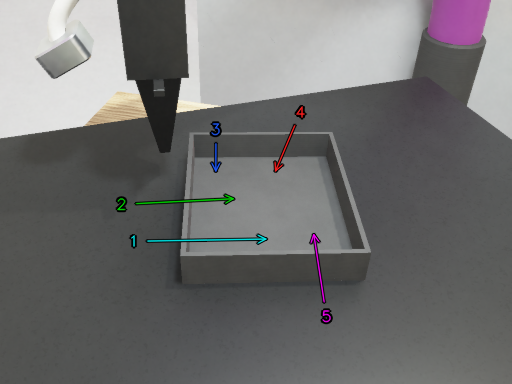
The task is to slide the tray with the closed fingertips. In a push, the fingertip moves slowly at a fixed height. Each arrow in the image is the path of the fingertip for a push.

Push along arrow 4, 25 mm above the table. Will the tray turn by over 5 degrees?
No

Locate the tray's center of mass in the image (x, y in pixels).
(267, 203)
